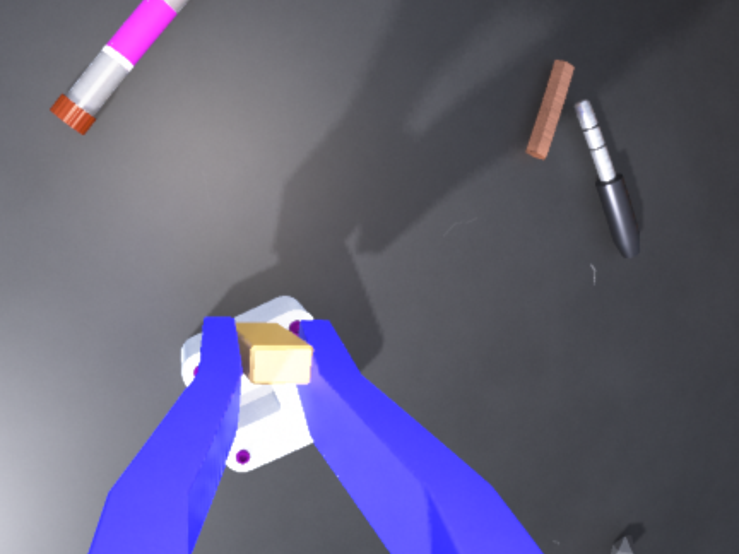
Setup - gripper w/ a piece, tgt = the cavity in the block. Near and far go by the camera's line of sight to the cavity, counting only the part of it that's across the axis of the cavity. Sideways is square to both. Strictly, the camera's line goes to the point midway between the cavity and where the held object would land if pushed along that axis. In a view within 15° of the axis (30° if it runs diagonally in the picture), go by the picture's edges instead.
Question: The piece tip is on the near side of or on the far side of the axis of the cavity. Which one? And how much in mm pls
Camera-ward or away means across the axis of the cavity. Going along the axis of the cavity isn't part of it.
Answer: 21.3 mm to the near side

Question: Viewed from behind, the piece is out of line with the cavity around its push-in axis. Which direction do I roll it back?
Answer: Counterclockwise
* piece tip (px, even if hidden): (251, 337)
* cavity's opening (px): (252, 407)
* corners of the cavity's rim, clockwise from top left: (221, 404), (270, 381), (283, 410), (234, 432)
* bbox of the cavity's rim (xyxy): [221, 381, 283, 432]
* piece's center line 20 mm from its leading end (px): (269, 353)
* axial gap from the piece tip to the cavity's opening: 2.8 mm
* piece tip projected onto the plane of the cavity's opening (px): (250, 335)
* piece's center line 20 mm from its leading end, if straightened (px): (262, 360)
